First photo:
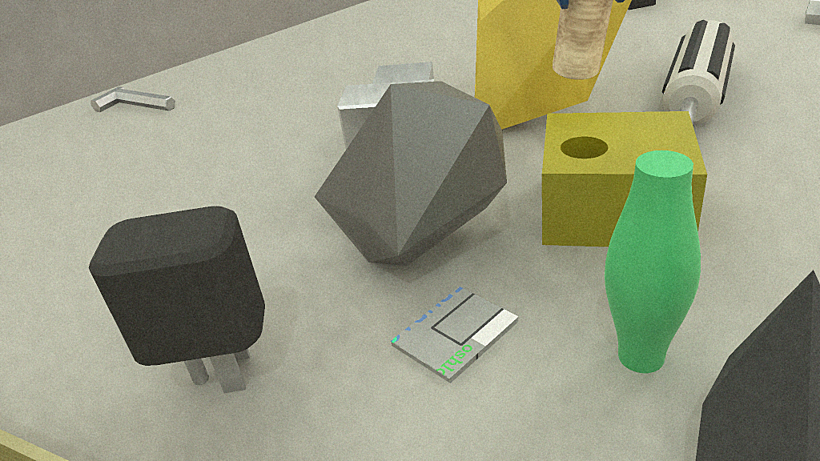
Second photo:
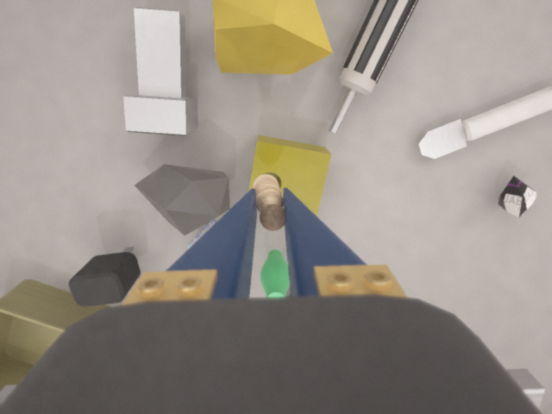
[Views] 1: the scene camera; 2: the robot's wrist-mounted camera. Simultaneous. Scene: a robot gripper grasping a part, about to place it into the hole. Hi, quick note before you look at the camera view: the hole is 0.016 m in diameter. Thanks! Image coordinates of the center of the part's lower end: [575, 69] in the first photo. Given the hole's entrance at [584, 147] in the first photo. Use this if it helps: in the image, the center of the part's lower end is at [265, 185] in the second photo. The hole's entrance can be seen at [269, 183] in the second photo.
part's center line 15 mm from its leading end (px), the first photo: [582, 25]
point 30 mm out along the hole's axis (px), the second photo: [269, 196]
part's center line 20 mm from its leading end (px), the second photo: [268, 199]
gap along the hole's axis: 26.3 mm
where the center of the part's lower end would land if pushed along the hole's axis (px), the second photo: [266, 175]
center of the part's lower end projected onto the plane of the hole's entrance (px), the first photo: [573, 139]

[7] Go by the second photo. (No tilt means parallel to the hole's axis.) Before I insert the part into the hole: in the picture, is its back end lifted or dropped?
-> Dropped

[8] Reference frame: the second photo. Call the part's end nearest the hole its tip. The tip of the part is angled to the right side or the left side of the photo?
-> It is angled to the left side.

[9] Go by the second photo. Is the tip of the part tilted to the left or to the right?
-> The tip is tilted to the left.

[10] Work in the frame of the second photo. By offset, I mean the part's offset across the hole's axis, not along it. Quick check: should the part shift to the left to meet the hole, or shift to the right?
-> It should shift to the right.

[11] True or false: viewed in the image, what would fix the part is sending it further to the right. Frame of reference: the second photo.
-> True

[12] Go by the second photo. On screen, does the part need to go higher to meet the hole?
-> No

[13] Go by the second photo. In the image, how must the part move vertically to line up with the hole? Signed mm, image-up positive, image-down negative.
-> -6.0 mm
